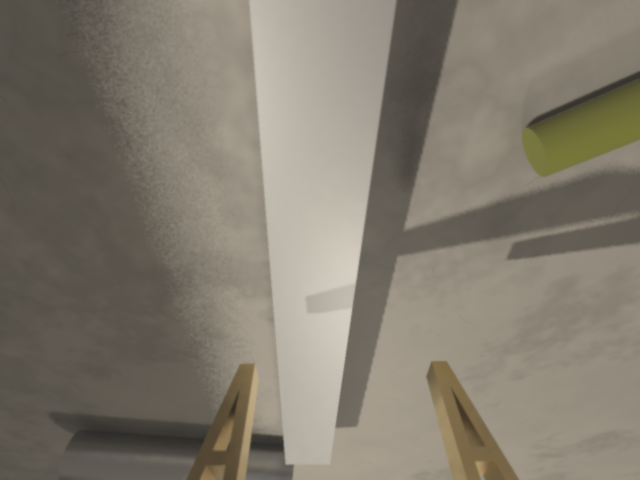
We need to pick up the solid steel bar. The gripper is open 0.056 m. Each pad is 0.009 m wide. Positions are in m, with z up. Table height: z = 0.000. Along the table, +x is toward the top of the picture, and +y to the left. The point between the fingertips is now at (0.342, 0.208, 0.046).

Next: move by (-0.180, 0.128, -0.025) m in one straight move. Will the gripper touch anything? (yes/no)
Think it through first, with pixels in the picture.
Path of the gripper's tip: (342, 370) to (150, 474)
Height above the table: 0.046 m to 0.020 m
After 0.185 m, a finger hits the solid steel rod at (118, 469).
Answer: yes
